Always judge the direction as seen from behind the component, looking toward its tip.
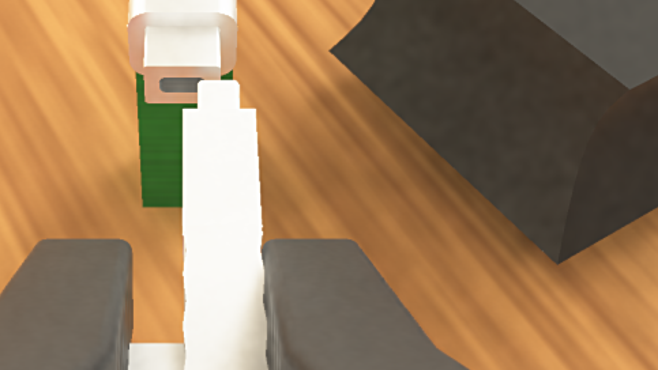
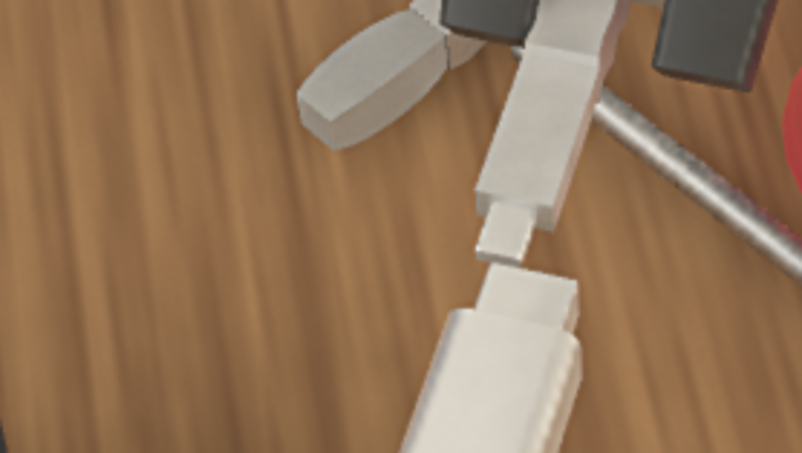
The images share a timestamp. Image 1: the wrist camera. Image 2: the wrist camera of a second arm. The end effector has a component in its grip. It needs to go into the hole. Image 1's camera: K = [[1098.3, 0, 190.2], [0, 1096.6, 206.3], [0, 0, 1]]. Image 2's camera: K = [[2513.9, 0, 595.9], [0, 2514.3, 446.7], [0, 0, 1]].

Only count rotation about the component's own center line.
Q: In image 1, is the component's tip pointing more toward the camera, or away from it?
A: Away
